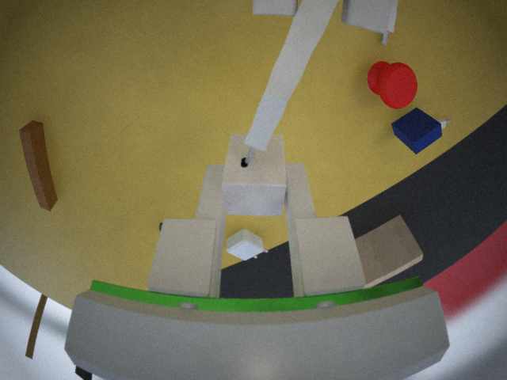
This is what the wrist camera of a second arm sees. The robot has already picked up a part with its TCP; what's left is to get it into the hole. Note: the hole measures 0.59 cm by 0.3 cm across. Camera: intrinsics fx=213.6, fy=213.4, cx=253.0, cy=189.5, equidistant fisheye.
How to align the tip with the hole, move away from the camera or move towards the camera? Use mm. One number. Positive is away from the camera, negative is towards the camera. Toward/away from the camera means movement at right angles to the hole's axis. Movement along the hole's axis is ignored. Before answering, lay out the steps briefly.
Tip at (248, 159), hole at (244, 162)
Gap along the axis ≈ 1.2 mm
Pushed straight in, it lands at (248, 161)
Its miss has a component of 0.6 px away from the camera
Scale that way ≈ 1.72 px/mm
Offset = 0.6 / 1.72 = 0.3 mm
Answer: -0.3

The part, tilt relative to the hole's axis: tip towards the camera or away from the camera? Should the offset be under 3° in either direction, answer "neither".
away

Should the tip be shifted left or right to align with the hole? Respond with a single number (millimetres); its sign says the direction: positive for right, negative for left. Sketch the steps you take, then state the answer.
Tip at (248, 159), hole at (244, 162)
Gap along the axis ≈ 1.2 mm
Pushed straight in, it lands at (248, 161)
Its miss has a component of 4.1 px right
Scale that way ≈ 2.44 px/mm
Offset = 4.1 / 2.44 = 1.7 mm
Answer: -1.7

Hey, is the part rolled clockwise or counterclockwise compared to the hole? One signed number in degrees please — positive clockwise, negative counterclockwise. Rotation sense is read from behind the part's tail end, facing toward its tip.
9

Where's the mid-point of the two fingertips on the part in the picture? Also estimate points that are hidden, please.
(320, 19)

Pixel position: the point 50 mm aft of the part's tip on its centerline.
(299, 43)

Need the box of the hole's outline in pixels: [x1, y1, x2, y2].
[240, 157, 248, 167]

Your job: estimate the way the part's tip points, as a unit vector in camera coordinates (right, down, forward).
[-0.28, 0.52, 0.81]

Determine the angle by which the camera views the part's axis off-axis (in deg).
43°

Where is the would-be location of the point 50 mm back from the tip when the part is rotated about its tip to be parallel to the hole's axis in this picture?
(242, 31)
